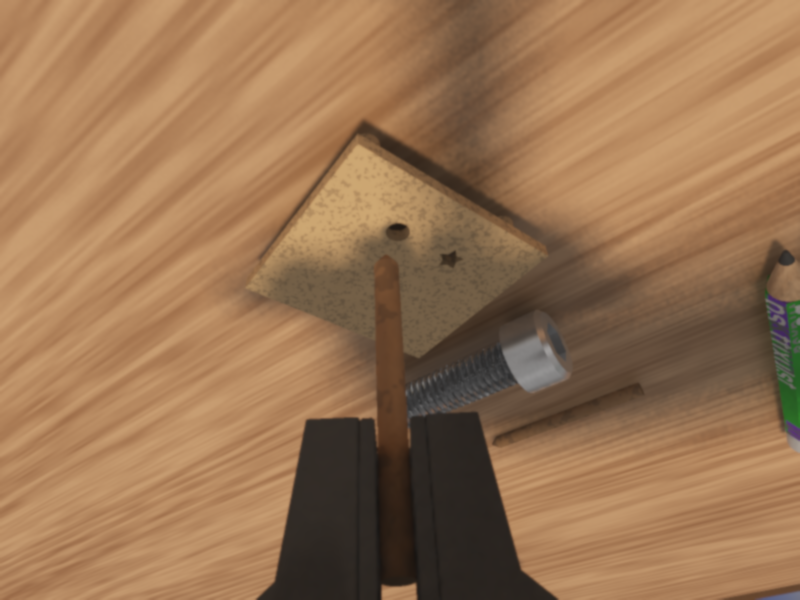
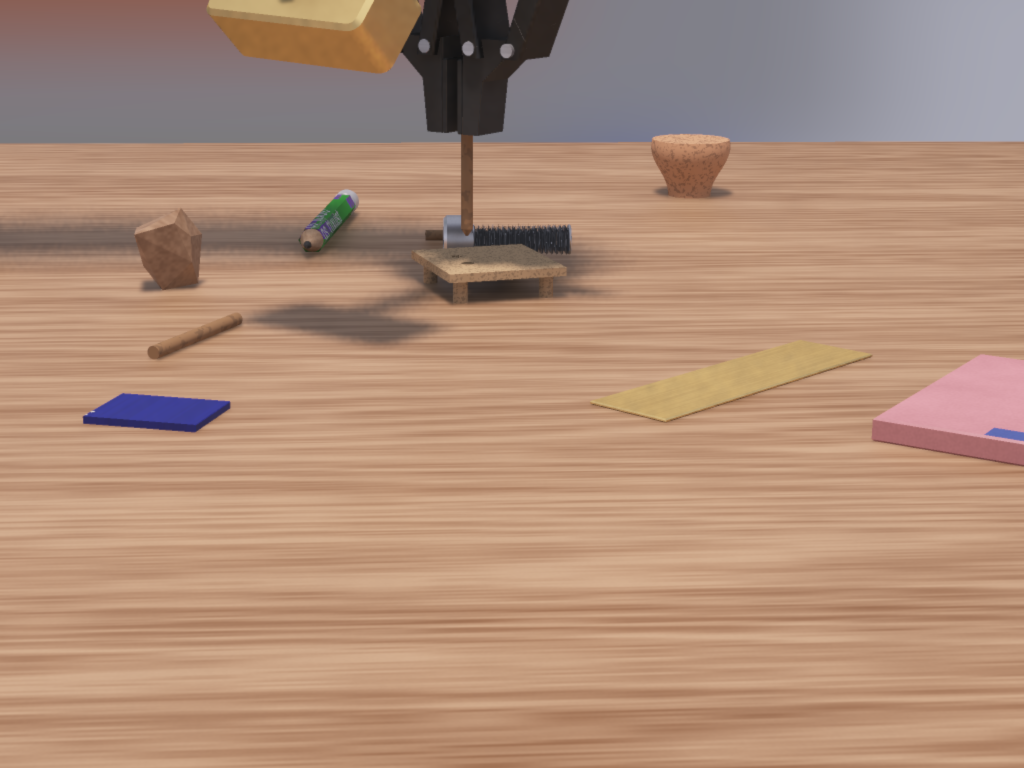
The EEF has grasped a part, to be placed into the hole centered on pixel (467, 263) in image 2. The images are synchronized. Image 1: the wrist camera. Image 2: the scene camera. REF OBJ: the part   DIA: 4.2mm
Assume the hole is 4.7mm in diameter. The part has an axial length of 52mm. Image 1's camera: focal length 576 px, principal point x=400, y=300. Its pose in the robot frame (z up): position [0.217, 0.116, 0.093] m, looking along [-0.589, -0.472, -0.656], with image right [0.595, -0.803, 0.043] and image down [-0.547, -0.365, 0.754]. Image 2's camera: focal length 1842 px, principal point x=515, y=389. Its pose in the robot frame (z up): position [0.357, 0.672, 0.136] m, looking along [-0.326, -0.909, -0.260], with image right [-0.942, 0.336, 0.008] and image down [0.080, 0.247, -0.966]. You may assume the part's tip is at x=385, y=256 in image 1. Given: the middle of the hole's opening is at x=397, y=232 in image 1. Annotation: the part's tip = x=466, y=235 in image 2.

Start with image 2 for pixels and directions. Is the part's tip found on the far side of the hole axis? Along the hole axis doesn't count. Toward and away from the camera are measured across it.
No
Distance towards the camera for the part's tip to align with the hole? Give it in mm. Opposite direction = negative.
-4.8
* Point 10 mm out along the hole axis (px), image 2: x=467, y=235
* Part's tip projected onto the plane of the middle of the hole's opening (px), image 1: x=384, y=216
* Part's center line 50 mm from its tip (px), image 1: x=397, y=559
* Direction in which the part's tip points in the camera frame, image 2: [-0.01, 0.97, 0.26]
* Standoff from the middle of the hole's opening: 10.6 mm
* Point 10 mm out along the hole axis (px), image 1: x=400, y=270
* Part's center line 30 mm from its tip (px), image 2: x=467, y=149
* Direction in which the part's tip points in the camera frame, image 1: [-0.04, -0.75, 0.66]
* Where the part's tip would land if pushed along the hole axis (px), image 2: x=466, y=265
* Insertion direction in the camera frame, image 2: [-0.01, 0.97, 0.26]
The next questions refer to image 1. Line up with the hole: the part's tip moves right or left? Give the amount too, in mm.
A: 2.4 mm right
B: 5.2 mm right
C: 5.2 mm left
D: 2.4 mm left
A
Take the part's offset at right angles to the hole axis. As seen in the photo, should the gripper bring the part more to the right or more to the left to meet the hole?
It should bring it more to the right.
